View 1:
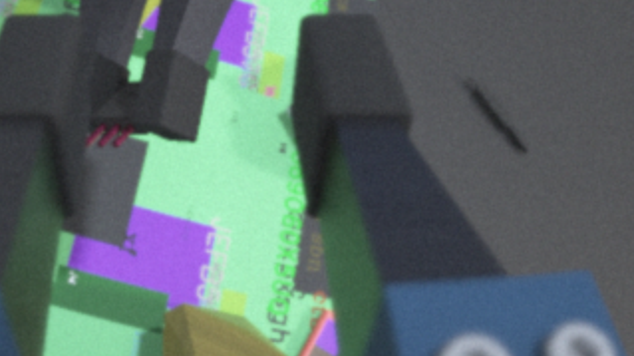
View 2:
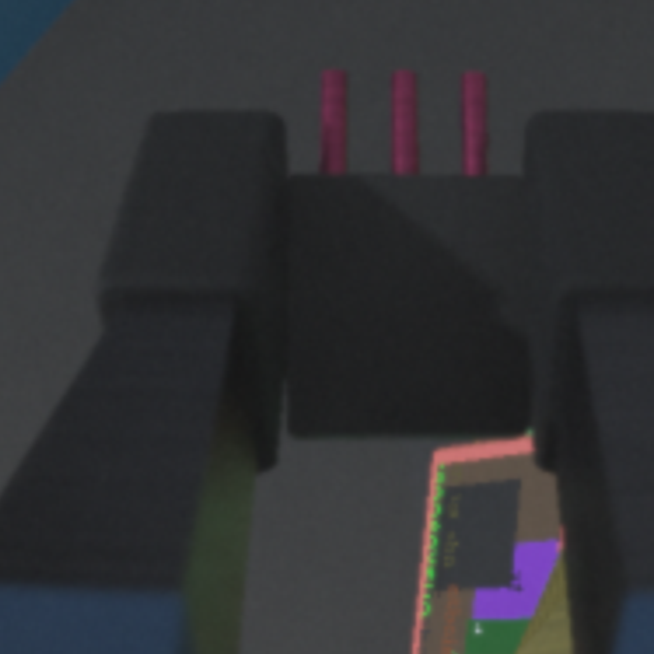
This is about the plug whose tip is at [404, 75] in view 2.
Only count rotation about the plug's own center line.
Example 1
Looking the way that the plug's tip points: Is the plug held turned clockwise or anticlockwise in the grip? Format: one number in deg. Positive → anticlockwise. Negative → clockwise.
-4
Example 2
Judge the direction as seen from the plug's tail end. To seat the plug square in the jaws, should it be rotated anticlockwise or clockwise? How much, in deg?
anticlockwise, 4°
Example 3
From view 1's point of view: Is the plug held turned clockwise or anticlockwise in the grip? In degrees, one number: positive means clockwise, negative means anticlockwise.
-4
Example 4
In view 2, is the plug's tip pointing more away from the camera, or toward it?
away
